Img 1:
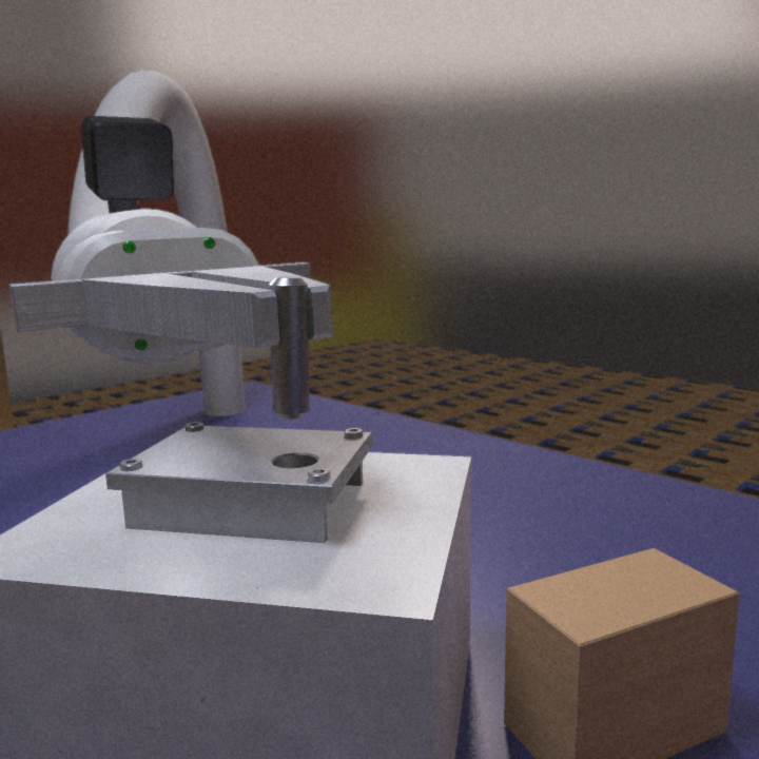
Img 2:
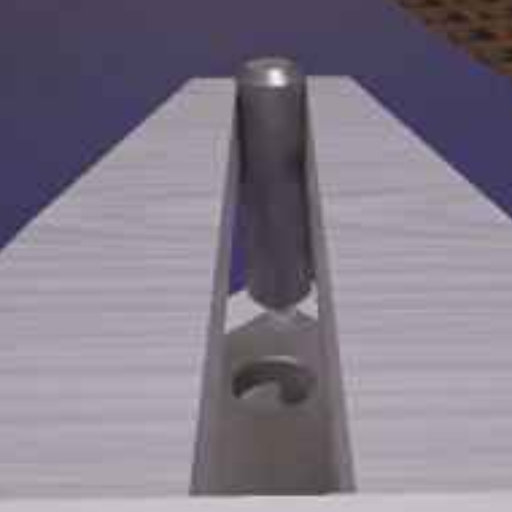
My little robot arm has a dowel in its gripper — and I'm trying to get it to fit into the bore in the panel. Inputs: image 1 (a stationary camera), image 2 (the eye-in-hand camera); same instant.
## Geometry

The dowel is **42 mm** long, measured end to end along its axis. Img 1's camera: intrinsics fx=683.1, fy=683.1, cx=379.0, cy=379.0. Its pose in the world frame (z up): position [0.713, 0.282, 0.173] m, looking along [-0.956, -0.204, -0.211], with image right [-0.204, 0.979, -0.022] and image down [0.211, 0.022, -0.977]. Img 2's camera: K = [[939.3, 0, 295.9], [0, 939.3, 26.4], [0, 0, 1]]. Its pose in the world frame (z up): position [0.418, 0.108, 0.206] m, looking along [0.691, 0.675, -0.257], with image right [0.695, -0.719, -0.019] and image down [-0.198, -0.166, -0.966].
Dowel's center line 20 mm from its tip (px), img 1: (289, 352)
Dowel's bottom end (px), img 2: (279, 299)
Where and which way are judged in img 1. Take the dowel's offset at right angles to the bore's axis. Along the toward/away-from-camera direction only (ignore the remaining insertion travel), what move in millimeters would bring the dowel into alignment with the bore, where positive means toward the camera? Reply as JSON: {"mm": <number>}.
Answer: {"mm": -2.0}
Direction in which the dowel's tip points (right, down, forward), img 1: [-0.01, 0.98, 0.22]
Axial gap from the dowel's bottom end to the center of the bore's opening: 15.1 mm
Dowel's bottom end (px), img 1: (291, 415)
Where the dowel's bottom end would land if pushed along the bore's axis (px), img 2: (281, 375)
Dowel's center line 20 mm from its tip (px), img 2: (274, 192)
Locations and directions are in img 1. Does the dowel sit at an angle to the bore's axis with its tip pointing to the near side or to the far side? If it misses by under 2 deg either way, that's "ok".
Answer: ok
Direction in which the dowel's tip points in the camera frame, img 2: [0.04, 0.97, 0.23]
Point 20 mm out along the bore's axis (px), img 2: (271, 279)
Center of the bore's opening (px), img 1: (295, 460)
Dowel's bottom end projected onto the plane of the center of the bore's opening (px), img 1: (293, 462)
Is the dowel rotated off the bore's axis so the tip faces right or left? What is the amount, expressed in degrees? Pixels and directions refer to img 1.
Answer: Left, 1.7 deg
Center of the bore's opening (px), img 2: (274, 381)
